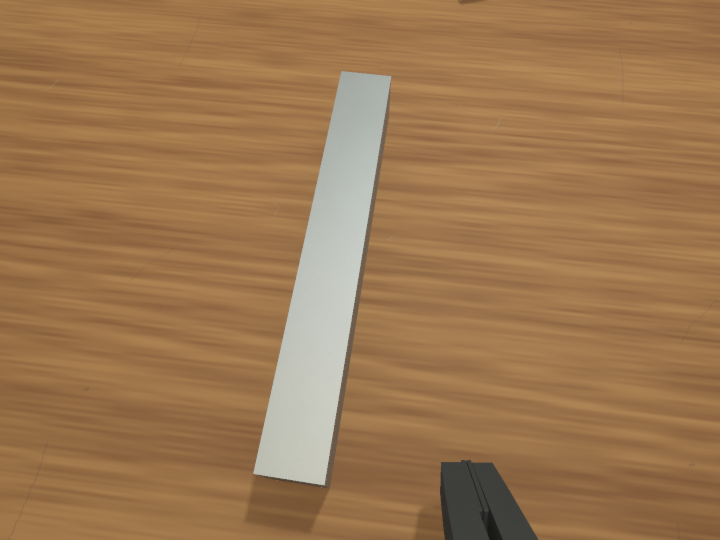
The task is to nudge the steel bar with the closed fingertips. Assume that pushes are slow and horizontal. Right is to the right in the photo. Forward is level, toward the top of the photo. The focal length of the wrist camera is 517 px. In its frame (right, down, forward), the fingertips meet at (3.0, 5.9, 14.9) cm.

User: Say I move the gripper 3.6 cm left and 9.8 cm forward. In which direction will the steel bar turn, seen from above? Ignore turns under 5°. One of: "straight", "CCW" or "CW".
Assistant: CCW

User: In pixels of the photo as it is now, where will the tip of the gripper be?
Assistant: (344, 190)

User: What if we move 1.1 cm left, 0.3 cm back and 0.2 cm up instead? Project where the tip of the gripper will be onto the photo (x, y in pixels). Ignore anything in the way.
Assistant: (427, 485)
